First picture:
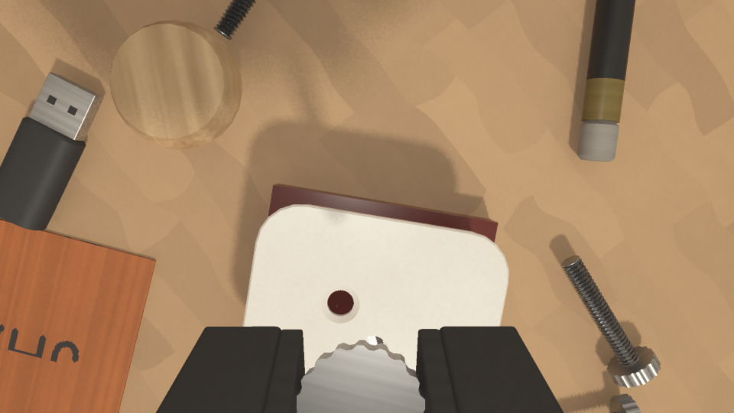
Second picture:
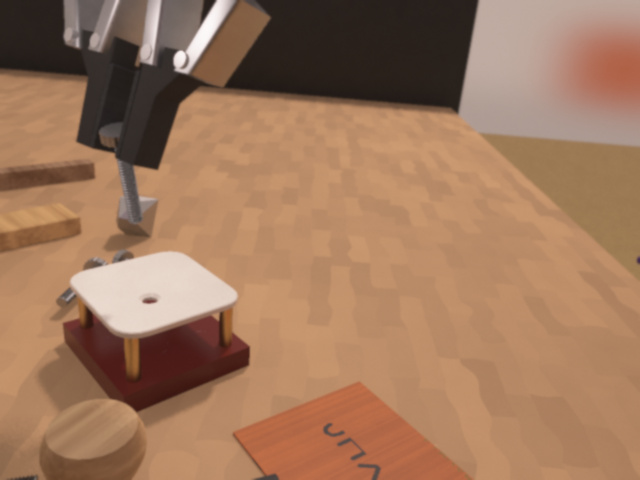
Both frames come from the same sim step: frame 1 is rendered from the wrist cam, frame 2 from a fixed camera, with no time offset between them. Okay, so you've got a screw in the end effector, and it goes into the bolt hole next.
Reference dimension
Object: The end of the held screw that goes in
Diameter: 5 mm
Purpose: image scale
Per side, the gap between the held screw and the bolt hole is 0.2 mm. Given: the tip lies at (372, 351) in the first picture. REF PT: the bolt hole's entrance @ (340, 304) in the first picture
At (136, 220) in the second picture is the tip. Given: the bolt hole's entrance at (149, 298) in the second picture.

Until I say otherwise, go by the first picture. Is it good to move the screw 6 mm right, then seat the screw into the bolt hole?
Not yet. That move goes the wrong way. Swing the screw's rear end 4° right and 11° down in the image, pivoting on its tip. Shift the screw 6 mm left. Then guide it straight in.
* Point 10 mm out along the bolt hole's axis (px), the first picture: (338, 318)
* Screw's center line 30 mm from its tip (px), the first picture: (361, 404)
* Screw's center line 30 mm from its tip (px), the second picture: (120, 139)
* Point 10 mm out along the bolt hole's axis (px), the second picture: (149, 273)
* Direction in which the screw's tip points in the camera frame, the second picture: [-0.02, 0.83, 0.56]
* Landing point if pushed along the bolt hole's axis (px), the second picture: (139, 292)
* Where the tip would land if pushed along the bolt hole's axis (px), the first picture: (369, 302)
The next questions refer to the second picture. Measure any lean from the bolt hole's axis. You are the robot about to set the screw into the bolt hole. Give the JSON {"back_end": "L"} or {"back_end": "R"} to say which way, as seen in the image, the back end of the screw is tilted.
{"back_end": "L"}
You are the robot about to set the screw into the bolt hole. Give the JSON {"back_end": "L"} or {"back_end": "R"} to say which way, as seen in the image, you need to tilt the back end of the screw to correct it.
{"back_end": "R"}
